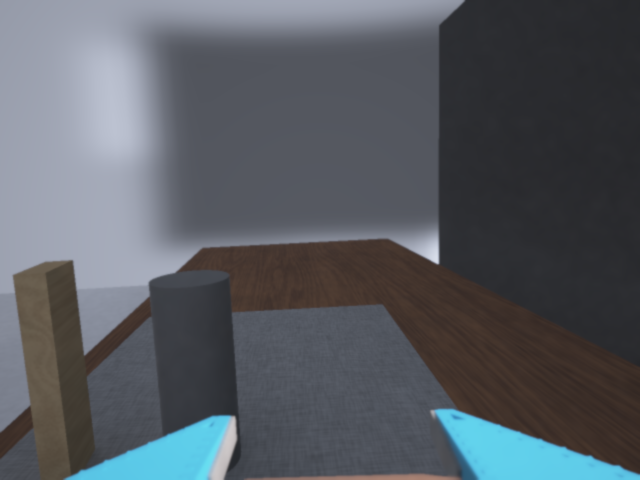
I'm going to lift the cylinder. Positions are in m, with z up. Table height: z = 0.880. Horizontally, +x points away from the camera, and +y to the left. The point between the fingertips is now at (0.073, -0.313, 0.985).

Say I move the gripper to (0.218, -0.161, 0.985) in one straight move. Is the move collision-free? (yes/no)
no

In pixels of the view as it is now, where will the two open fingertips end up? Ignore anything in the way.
(31, 299) and (117, 296)

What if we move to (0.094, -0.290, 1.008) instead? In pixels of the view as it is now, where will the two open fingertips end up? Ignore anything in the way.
(173, 323) and (340, 317)

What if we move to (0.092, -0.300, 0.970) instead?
(211, 439) and (374, 434)

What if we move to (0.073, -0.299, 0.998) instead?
(183, 384) and (379, 378)

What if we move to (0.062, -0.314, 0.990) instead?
(233, 434) and (448, 427)

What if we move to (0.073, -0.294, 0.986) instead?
(167, 426) and (360, 420)

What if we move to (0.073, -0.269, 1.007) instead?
(63, 354) and (260, 348)

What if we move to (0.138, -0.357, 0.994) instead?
(372, 315) and (498, 311)
